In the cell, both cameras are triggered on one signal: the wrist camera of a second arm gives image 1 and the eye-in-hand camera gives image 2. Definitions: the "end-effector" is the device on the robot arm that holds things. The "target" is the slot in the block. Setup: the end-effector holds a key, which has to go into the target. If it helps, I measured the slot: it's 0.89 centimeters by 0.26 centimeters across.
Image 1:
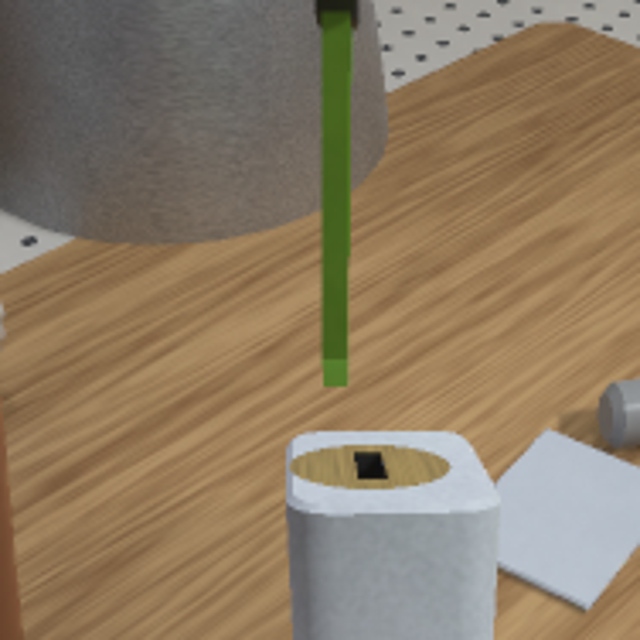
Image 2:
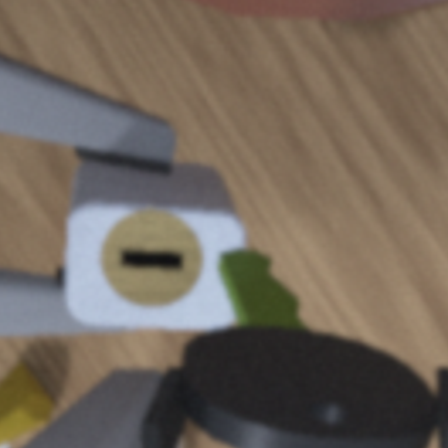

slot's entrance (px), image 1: (370, 465)
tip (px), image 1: (336, 384)
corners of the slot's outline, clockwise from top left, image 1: (353, 453), (380, 452), (388, 479), (358, 480)
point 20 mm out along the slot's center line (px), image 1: (368, 218)
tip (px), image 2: (245, 257)
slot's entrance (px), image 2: (152, 259)
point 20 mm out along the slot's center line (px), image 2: (158, 307)
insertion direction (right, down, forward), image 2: [-0.19, -0.44, 0.88]
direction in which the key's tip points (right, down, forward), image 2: [-0.22, -0.47, 0.86]
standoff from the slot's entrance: 4.5 mm
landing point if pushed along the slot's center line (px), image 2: (242, 247)
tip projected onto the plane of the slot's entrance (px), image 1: (337, 431)

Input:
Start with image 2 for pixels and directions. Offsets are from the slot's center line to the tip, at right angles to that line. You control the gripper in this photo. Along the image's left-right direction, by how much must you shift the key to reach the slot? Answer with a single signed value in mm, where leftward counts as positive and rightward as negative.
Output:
+12.9 mm

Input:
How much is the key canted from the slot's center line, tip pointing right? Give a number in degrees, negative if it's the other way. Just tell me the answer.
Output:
-2

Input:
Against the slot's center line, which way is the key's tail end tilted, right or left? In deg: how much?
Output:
right, 2°

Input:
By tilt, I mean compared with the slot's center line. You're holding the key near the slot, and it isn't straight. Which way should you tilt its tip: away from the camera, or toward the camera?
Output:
away

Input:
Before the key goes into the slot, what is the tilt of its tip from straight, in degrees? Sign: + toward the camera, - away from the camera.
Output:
+2°

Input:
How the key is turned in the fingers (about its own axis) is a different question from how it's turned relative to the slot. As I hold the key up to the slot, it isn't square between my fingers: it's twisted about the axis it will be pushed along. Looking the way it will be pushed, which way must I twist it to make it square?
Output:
Counterclockwise

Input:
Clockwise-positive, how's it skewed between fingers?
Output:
+12°

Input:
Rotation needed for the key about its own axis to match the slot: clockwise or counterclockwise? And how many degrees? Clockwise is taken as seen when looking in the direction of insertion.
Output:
counterclockwise, 4°

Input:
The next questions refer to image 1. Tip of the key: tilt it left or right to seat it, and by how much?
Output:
Right by 2°
